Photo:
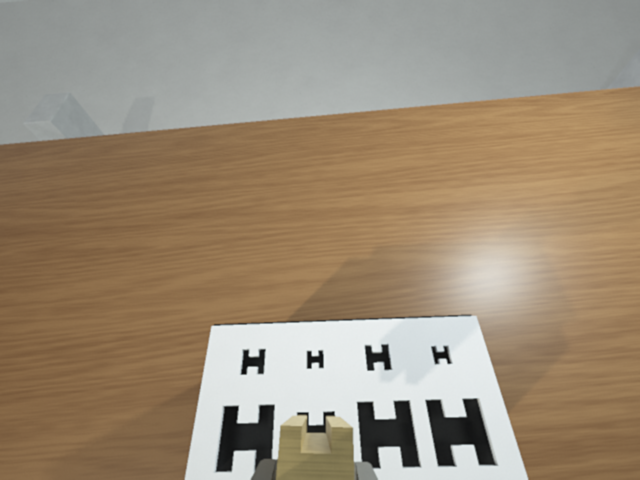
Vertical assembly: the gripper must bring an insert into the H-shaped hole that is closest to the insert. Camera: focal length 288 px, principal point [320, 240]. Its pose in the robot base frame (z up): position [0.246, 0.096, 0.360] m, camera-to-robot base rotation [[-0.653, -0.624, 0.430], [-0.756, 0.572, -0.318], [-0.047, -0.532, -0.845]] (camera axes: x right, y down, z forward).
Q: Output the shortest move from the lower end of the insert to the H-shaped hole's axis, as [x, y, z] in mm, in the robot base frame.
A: [3.5, 0.1, 0.0]
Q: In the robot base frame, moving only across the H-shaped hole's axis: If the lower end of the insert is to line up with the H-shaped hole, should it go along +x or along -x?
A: +x
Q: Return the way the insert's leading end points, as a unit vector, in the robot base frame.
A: [0.09, 0.00, -1.00]
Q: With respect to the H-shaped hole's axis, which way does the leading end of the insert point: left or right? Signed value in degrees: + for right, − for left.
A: -3
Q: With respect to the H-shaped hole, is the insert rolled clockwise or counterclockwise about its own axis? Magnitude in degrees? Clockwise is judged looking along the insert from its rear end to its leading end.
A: 3° clockwise
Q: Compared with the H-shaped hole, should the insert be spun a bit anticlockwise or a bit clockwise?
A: anticlockwise
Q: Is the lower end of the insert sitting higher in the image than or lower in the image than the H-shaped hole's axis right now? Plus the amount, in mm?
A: 2.6 mm lower
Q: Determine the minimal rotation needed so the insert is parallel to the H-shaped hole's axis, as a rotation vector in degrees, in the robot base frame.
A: [0, 5, 0]
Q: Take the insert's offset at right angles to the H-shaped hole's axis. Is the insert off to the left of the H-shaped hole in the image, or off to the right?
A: It's off to the right.
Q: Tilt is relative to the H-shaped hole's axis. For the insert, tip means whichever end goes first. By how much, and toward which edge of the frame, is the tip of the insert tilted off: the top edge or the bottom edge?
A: 4° toward the top edge
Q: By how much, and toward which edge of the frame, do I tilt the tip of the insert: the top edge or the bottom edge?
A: 4° toward the bottom edge
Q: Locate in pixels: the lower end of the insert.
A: [315, 445]
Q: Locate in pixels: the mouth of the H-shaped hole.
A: [316, 434]
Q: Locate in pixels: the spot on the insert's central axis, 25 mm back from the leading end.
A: [315, 454]
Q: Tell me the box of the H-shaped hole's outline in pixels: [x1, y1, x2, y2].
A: [295, 411, 336, 460]
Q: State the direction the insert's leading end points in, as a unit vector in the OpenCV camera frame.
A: [-0.01, 0.48, 0.88]
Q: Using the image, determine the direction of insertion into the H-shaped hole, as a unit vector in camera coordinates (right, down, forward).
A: [0.05, 0.53, 0.85]
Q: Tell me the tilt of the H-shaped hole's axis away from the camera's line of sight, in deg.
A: 4
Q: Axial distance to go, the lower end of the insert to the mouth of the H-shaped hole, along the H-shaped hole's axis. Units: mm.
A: Unclear from nearly end-on: probably 37 to 59 mm. A side view would help.
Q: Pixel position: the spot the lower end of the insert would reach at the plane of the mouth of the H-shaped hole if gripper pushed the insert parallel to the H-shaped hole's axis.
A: [320, 440]
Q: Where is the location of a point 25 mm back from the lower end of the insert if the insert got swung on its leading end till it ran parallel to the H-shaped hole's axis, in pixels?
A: [312, 449]
